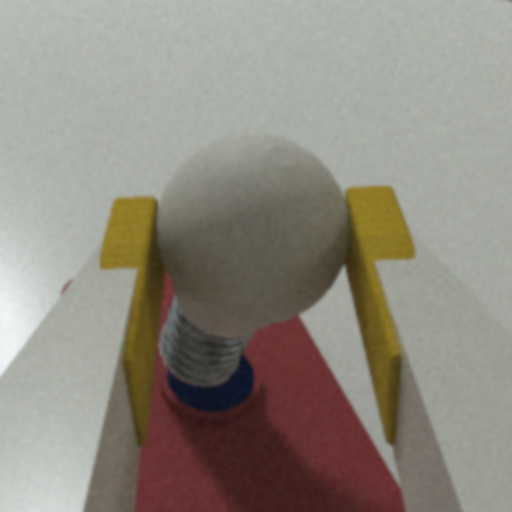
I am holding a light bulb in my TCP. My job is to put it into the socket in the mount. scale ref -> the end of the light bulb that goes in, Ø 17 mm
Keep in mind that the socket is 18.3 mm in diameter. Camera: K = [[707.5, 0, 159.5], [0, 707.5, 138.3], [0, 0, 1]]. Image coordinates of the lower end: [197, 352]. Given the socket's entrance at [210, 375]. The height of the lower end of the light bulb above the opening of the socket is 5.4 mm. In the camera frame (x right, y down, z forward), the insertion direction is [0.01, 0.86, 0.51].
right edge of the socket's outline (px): [254, 377]
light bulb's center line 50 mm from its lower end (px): [275, 172]
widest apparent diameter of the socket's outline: 88 px
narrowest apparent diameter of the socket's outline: 70 px
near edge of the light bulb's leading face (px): [195, 385]
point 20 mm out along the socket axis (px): [212, 303]
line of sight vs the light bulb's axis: 38°
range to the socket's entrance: 15.5 cm
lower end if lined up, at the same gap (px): [211, 356]
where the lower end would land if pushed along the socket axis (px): [197, 370]
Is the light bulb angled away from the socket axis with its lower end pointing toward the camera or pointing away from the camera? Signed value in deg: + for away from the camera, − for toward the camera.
6
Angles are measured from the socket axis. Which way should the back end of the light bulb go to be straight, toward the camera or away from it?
Away from the camera, by 6°.
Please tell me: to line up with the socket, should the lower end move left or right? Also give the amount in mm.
right, 2.8 mm
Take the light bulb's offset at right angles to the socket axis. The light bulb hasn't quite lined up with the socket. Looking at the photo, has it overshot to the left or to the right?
It has overshot to the left.
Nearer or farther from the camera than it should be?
farther
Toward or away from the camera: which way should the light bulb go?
Toward the camera
